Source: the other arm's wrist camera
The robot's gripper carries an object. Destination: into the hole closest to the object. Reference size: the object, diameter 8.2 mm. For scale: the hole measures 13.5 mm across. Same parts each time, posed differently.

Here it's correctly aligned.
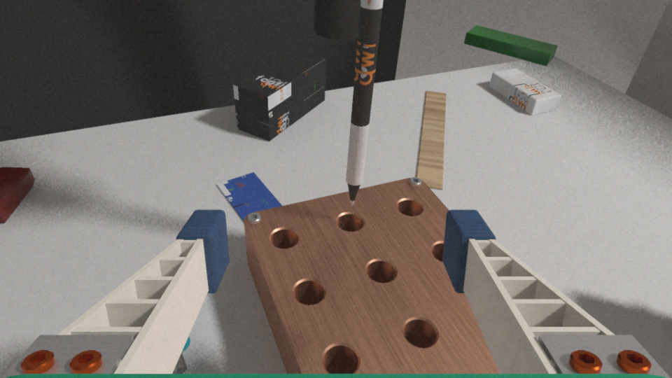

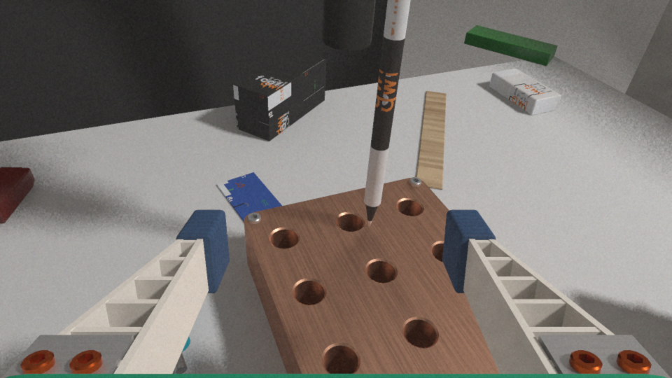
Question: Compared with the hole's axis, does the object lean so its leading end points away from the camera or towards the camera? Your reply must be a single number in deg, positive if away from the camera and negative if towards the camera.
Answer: 0
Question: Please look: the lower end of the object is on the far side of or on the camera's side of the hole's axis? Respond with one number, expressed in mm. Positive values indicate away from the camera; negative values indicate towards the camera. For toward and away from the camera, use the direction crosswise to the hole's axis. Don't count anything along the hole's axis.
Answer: -3
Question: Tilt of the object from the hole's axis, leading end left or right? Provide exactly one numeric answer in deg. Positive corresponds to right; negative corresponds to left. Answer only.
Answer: 0

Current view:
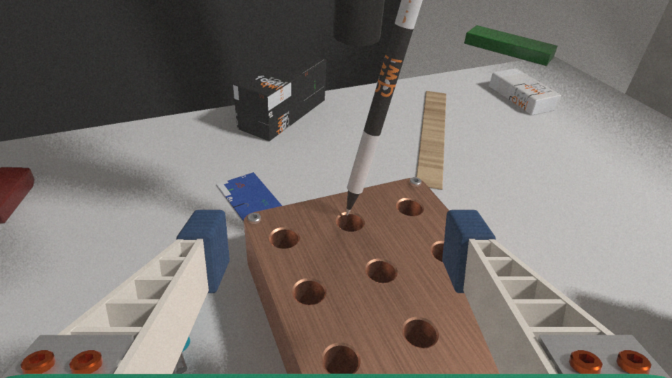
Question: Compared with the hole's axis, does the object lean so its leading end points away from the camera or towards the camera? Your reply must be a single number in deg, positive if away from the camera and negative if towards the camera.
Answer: -8
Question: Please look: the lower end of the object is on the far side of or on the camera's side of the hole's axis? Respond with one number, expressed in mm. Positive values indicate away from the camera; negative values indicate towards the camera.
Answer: 4
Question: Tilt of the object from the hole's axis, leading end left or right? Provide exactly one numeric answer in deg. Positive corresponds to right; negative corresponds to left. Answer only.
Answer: -10

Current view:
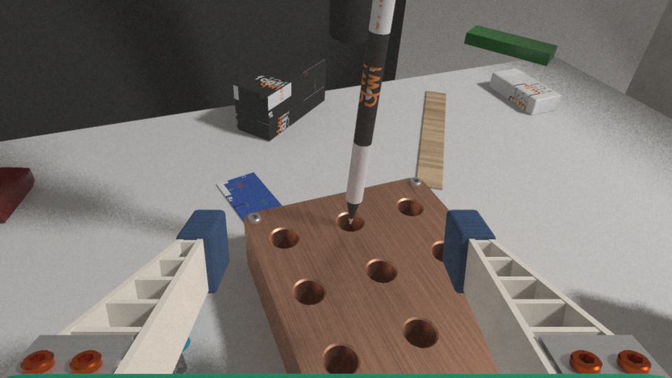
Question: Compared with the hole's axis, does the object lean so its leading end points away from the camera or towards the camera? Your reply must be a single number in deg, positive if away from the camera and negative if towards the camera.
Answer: -1
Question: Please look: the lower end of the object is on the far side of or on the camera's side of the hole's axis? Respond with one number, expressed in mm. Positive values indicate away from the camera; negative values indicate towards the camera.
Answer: -4
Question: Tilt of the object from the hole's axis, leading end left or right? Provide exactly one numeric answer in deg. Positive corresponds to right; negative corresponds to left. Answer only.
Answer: -2

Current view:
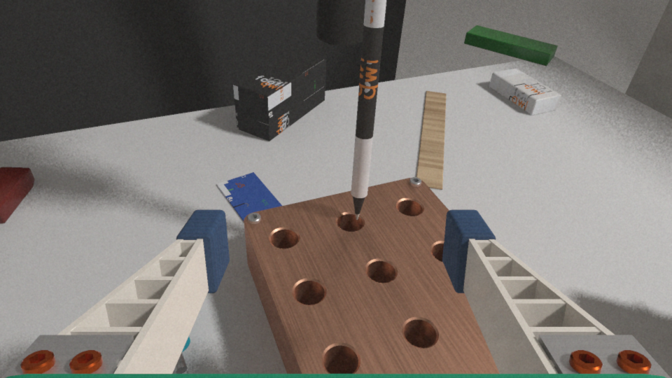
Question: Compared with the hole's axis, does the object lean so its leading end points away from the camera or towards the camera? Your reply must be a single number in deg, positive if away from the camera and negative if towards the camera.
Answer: -5
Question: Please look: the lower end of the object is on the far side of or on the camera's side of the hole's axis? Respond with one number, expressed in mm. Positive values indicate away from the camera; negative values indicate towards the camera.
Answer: 2
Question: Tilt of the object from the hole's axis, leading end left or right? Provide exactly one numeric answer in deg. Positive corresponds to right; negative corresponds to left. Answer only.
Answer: 1

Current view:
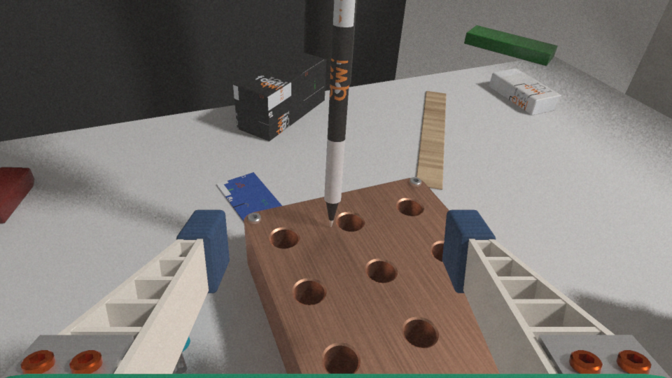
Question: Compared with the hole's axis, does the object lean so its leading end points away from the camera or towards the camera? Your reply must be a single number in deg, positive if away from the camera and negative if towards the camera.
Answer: -8
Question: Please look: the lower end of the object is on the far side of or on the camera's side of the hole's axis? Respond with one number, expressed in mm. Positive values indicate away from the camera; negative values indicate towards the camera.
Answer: -6
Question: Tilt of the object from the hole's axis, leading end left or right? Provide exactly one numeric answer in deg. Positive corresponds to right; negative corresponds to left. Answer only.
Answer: 0

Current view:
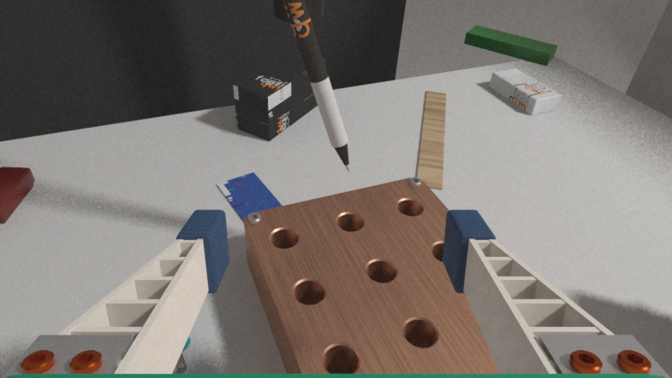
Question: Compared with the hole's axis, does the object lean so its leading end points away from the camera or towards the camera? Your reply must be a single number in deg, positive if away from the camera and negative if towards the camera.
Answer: -2
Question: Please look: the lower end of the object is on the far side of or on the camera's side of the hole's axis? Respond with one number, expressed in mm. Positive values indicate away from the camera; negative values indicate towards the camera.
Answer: 3
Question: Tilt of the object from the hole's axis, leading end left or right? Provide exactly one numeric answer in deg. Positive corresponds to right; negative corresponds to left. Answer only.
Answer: 19

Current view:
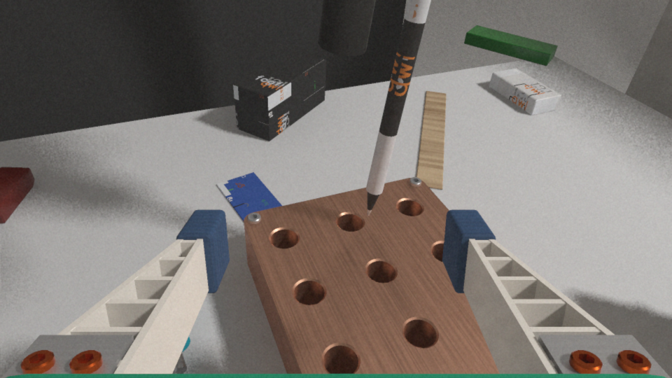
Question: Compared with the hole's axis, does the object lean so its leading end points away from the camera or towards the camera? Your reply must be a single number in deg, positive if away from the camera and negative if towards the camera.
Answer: -3
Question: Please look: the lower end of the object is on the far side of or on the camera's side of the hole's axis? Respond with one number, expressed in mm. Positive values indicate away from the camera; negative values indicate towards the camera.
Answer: 0
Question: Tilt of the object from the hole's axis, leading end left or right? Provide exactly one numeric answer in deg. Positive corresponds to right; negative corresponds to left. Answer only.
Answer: -5
